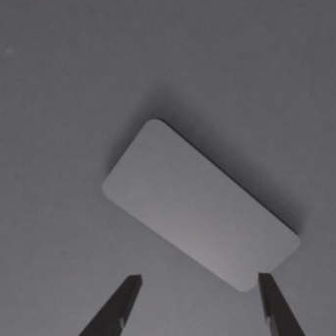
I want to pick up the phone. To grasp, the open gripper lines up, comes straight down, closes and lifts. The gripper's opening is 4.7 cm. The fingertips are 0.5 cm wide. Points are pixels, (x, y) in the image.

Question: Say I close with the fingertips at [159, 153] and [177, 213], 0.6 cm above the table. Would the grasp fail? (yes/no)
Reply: yes
